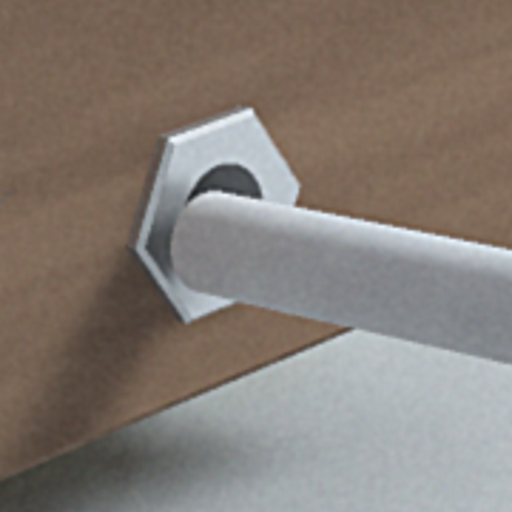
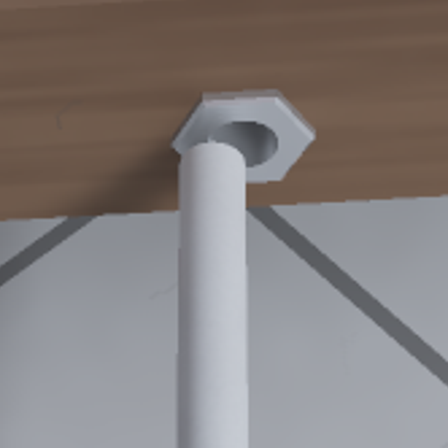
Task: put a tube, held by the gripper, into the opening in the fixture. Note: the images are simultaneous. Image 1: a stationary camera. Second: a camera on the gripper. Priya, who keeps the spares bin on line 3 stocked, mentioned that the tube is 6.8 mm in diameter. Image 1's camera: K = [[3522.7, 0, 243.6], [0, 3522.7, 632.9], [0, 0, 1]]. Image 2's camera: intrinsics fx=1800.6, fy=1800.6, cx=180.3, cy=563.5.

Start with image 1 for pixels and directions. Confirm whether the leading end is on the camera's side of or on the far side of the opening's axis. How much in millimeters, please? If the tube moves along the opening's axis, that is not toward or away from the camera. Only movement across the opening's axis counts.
3 mm to the camera's side
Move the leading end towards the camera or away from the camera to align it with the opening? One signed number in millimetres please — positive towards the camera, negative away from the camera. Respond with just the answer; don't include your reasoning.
-3
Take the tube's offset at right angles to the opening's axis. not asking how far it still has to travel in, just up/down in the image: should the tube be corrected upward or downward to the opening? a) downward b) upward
b
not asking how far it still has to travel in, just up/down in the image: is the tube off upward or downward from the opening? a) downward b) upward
a
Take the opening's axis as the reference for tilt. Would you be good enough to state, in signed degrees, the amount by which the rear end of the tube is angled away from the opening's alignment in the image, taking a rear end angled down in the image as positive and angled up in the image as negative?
-2°
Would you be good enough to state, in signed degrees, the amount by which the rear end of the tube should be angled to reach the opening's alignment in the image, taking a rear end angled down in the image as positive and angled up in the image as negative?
+2°
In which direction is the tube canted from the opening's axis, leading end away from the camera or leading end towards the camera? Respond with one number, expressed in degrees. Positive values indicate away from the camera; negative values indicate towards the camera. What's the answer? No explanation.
2
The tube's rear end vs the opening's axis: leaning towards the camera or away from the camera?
towards
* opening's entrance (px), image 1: (223, 217)
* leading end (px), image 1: (209, 242)
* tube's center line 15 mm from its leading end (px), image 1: (363, 275)
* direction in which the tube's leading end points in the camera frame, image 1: [-0.66, -0.22, 0.72]
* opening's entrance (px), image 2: (242, 144)
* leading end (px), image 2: (212, 165)
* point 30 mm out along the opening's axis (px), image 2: (249, 386)
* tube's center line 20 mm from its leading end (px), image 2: (212, 317)
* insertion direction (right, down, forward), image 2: [-0.01, -0.89, 0.46]
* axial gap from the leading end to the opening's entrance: 2 mm
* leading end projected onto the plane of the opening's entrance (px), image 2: (212, 148)
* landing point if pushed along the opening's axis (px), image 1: (188, 236)
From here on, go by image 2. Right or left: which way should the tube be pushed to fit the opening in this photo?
It should be pushed to the right.
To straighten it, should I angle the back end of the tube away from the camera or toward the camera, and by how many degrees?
Away from the camera, 3 degrees
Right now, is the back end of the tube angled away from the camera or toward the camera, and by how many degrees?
Toward the camera, 3 degrees
